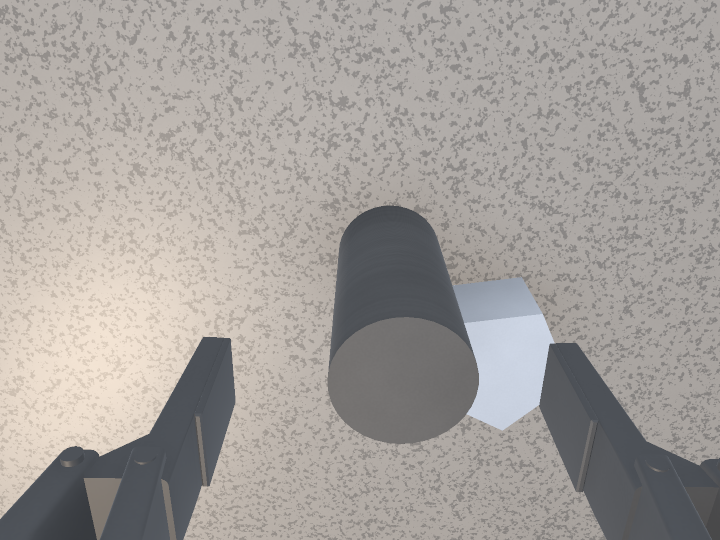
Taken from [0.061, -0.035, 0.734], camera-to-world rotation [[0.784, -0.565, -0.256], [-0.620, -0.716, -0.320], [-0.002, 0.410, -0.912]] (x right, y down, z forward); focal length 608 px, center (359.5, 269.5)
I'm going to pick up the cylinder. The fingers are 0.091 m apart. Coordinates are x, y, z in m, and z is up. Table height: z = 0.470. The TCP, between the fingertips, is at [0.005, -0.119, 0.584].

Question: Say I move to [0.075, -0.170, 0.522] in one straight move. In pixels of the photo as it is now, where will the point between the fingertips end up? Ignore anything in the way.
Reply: [609, 273]

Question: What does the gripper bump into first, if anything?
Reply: The cylinder
